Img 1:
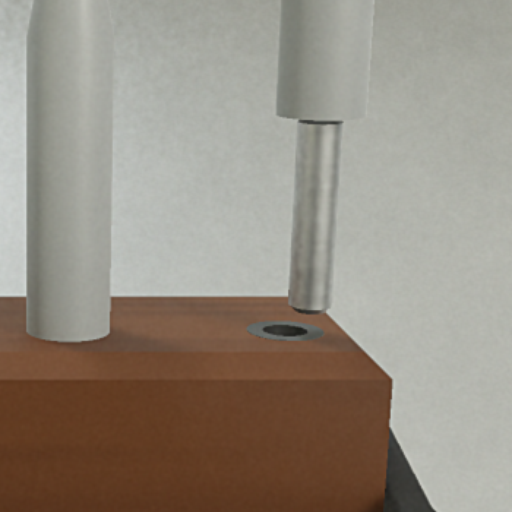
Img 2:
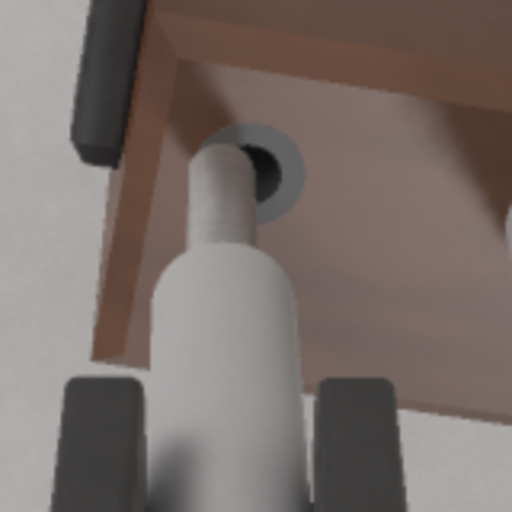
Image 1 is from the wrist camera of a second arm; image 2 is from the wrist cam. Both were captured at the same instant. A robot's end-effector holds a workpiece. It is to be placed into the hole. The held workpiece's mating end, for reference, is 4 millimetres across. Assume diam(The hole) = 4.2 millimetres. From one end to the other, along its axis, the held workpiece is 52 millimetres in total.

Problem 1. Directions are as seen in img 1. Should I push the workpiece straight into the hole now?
No. Tilt the workpiece's back end 2° away from the viewer, pivoting on its tip. Shift the workpiece 2 mm to the left and 1 mm away from the viewer. Then push it straight in.
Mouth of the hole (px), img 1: x=285, y=330
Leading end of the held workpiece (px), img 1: x=309, y=310
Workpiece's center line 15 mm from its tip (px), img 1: x=318, y=148
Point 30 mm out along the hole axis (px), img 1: x=302, y=2
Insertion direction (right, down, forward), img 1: [0.00, 0.97, 0.23]
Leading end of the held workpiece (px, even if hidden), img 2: x=220, y=169
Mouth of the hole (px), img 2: x=248, y=174
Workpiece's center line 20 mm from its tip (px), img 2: x=224, y=324
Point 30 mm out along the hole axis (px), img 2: x=249, y=436
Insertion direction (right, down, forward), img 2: [-0.01, -0.40, 0.92]
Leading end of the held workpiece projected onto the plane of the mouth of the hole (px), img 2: x=221, y=153
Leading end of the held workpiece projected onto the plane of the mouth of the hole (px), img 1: x=308, y=334
